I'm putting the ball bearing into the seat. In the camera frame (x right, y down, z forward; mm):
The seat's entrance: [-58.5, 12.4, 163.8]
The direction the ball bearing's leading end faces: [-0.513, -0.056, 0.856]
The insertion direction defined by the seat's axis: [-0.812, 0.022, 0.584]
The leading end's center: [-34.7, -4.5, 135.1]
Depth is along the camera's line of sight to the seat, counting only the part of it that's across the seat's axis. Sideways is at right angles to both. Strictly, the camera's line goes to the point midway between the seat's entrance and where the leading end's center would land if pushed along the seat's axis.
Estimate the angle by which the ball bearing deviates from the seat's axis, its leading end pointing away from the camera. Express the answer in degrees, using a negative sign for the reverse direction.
23
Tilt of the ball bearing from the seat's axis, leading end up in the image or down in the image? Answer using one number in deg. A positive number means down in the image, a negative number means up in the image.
-5
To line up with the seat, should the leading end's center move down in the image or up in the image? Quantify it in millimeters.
down, 15.9 mm
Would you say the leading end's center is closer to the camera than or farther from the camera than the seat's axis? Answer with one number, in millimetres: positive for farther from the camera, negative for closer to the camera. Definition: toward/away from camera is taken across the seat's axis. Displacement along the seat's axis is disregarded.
-9.6
